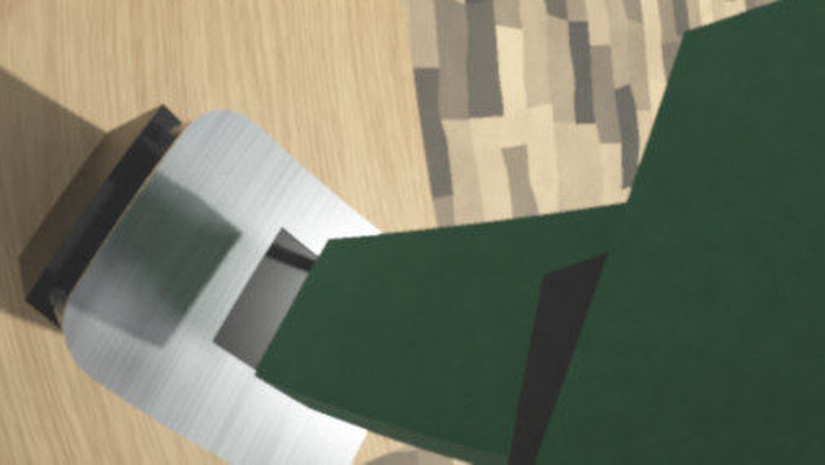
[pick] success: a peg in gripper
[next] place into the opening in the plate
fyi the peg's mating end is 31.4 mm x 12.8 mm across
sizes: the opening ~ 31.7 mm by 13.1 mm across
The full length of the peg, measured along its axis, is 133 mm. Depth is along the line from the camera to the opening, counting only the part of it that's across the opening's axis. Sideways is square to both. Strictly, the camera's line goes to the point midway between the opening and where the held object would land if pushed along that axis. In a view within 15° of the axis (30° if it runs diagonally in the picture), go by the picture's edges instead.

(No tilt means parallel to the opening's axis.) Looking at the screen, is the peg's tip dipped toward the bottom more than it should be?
Yes
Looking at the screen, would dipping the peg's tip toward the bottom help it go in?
No
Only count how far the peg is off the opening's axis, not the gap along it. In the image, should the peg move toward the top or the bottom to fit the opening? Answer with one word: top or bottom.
top
